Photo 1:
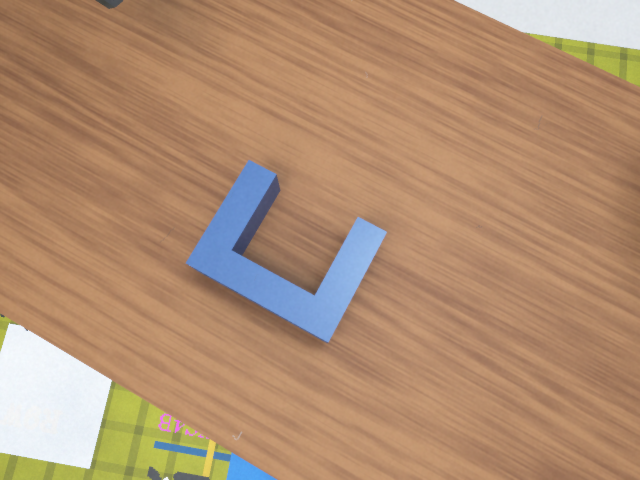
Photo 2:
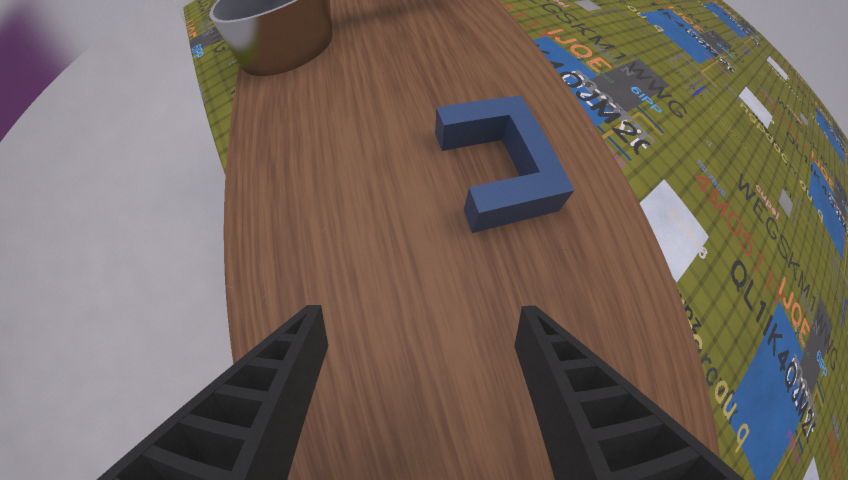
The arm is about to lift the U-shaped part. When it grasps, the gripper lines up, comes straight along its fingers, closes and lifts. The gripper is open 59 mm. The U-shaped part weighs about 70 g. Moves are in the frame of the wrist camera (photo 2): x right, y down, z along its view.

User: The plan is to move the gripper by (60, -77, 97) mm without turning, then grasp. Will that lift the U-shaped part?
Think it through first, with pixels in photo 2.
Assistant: Open fingertips: (474, 155) and (565, 160)
Their height above the table: 26 mm
Way in: clear.
The fingers overlap it by 9 mm from their tips.
Width at the pads: 16 mm
Once gripped, the pads press on it head-on.
Weight: about 70 g
Center of mass: (508, 156)
The pads can hold that.
Answer: Yes

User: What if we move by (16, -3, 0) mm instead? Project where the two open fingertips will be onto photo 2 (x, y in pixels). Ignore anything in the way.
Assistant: (374, 317) and (565, 313)

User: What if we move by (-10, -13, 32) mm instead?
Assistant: (323, 273) and (471, 274)
